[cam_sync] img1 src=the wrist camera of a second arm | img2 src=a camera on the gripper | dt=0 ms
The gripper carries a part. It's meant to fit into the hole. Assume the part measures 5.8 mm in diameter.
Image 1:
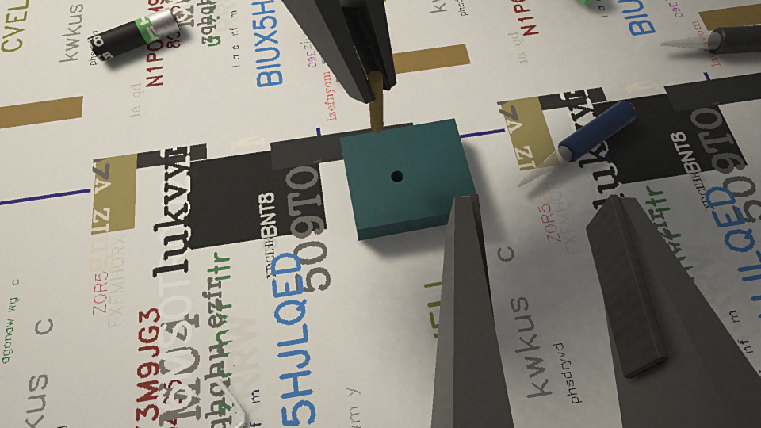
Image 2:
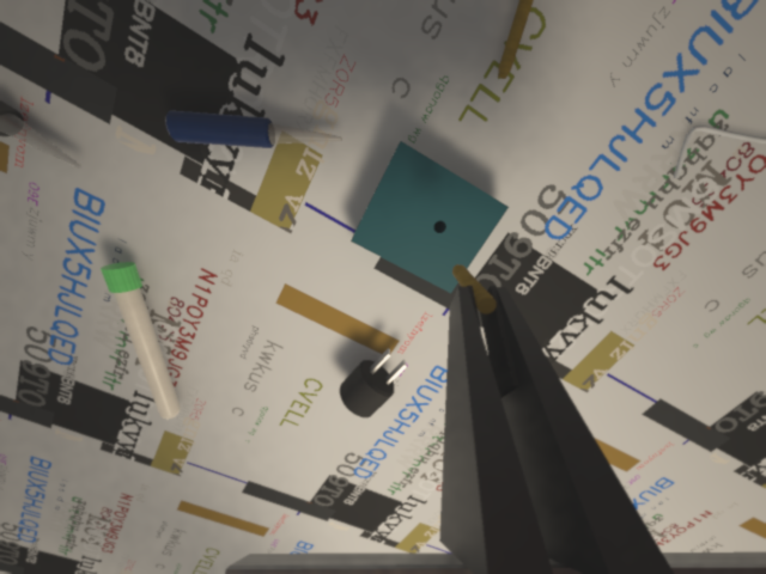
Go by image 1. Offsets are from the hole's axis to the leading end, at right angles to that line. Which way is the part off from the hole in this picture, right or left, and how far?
Left, 10 mm

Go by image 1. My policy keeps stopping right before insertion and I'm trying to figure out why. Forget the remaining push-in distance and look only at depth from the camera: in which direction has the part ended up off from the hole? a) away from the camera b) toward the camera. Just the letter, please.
a

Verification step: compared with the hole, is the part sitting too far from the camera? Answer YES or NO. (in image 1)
YES

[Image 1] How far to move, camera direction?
8 mm toward the camera.
